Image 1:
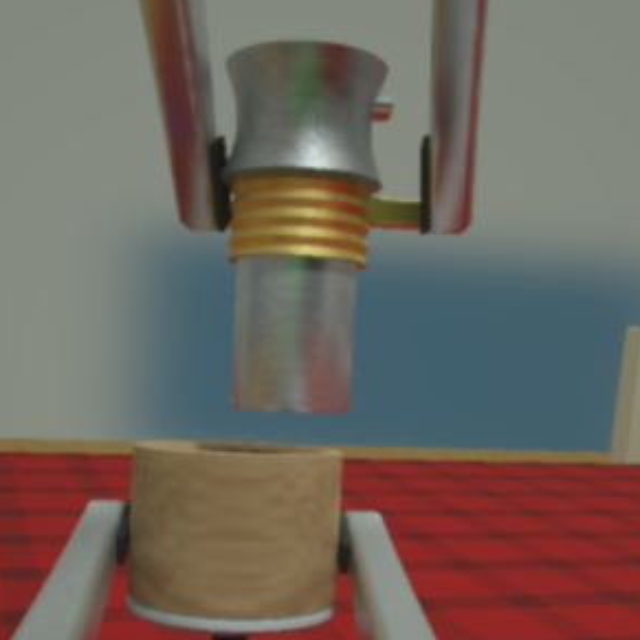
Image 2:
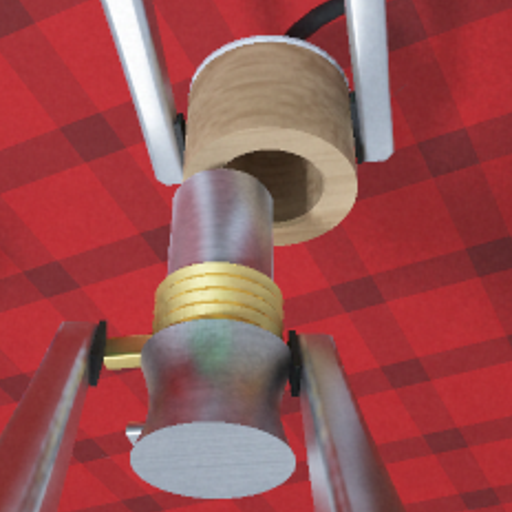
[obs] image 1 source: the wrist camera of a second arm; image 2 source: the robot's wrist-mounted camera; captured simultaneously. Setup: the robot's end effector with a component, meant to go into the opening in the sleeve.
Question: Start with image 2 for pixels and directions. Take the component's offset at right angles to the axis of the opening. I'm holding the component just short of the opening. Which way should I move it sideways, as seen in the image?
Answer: Right.
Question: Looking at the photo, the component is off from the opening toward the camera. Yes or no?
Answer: Yes
